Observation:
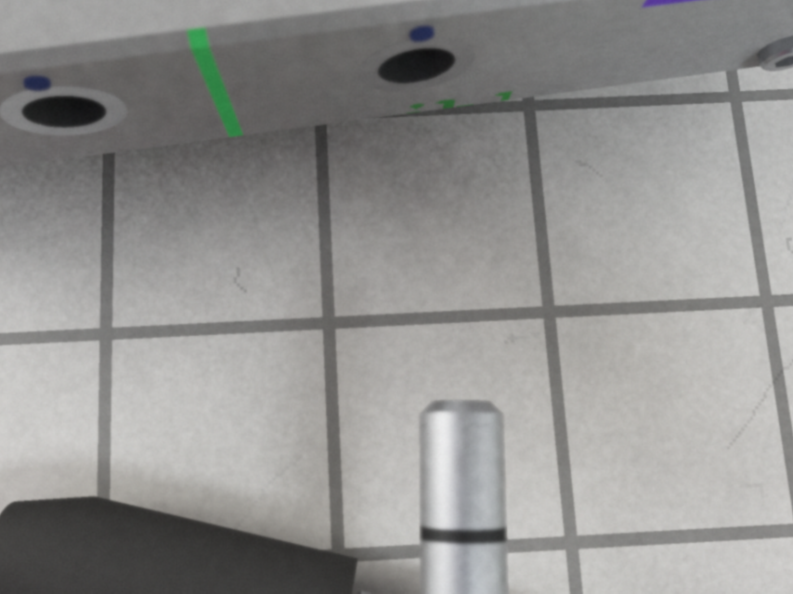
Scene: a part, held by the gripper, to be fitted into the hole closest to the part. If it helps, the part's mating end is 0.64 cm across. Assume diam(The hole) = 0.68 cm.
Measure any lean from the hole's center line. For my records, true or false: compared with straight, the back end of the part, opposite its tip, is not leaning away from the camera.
True
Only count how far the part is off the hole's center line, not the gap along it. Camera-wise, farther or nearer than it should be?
Nearer
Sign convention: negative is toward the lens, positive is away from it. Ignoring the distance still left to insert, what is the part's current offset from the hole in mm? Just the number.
-3.0
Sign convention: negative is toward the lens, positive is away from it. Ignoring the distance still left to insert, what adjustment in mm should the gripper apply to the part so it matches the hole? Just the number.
3.0
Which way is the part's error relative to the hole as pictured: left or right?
Left
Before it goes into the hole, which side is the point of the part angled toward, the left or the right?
It's angled toward the right.
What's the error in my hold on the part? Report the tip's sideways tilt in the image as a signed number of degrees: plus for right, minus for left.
9°
